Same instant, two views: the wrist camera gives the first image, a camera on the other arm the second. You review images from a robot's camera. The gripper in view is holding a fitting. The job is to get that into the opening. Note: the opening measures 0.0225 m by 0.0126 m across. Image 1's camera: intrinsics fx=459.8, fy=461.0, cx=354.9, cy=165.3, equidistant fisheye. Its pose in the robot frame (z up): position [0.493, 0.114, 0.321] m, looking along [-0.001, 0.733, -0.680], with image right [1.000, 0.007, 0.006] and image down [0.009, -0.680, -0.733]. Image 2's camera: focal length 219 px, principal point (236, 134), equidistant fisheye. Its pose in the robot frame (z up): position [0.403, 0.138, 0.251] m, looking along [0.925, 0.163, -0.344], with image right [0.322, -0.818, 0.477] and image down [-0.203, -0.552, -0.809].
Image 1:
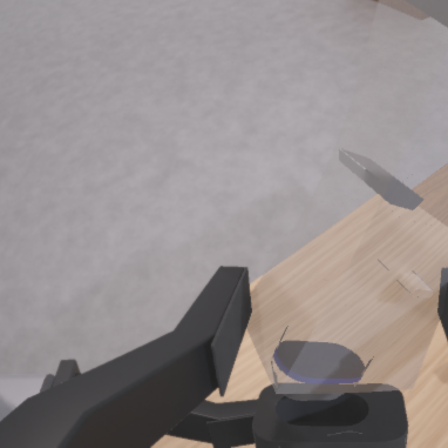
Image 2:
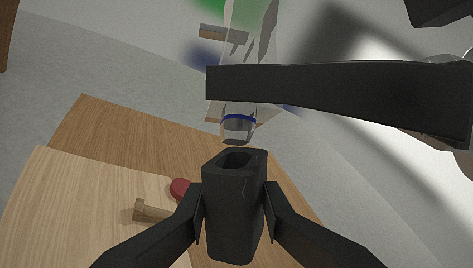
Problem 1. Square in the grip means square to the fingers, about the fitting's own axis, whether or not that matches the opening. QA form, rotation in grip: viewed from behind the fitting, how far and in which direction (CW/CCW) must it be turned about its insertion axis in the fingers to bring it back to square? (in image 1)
29° CW

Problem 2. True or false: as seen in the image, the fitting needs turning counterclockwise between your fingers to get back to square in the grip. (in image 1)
False

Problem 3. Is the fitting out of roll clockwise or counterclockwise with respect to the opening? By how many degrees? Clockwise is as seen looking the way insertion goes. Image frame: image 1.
counterclockwise, 28°

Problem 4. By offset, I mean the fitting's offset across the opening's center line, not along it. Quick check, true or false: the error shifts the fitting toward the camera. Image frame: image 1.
True

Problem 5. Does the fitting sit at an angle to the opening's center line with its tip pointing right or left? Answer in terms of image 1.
left

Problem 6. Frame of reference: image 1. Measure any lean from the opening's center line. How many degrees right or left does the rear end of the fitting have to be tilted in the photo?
24° left.
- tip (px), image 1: (307, 385)
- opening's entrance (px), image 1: (322, 408)
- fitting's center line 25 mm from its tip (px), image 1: (353, 301)
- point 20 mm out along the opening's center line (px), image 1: (319, 342)
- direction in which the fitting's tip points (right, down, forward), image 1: [-0.42, 0.89, 0.17]
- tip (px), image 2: (235, 142)
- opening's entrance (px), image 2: (234, 159)
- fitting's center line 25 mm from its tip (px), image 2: (241, 84)
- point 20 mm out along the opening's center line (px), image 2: (234, 112)
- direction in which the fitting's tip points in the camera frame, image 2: [-0.11, 0.98, -0.19]
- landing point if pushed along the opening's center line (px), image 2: (235, 162)
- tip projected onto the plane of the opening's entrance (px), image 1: (309, 411)
